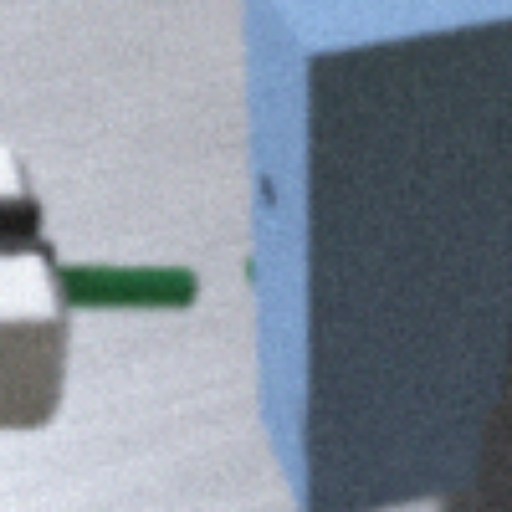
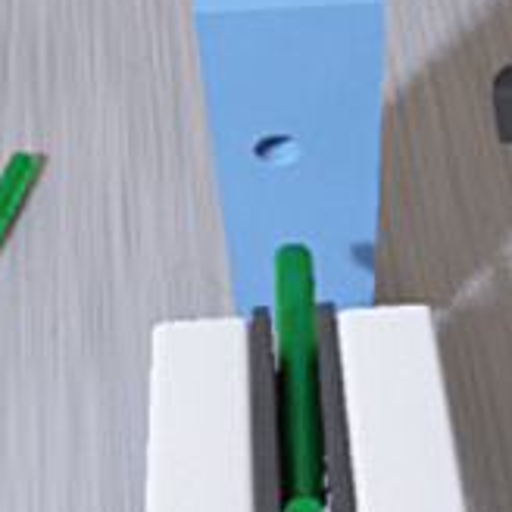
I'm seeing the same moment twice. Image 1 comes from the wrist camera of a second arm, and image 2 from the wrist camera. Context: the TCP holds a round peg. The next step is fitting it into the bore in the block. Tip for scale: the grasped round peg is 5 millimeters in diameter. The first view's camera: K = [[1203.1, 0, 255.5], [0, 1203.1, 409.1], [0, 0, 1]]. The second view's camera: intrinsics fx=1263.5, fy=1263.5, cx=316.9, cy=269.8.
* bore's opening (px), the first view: (270, 200)
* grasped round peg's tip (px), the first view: (193, 288)
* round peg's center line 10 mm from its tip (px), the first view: (107, 287)
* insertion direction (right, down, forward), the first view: [0.96, -0.23, 0.18]
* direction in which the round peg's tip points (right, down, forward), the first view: [0.93, -0.03, 0.36]
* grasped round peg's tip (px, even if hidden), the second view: (293, 254)
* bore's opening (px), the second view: (277, 150)
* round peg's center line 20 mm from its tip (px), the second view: (298, 369)
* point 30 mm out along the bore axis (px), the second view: (290, 362)
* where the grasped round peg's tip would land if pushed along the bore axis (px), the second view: (289, 192)
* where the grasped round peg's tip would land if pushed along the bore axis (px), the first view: (274, 270)

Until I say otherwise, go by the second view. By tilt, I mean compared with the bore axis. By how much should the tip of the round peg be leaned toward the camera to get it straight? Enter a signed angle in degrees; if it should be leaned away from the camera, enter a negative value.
16°

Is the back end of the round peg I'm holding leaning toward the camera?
Yes.

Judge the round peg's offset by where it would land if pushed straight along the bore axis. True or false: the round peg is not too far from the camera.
False

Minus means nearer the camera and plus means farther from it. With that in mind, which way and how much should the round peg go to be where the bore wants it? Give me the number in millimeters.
-9 mm

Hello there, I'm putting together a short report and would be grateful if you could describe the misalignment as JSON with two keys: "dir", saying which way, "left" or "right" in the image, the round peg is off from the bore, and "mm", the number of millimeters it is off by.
{"dir": "right", "mm": 1}

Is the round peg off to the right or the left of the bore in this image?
The right

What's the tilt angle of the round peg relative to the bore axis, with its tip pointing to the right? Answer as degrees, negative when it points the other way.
1

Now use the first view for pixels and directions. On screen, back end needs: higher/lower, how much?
Lower, 12°

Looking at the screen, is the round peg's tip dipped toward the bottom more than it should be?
Yes
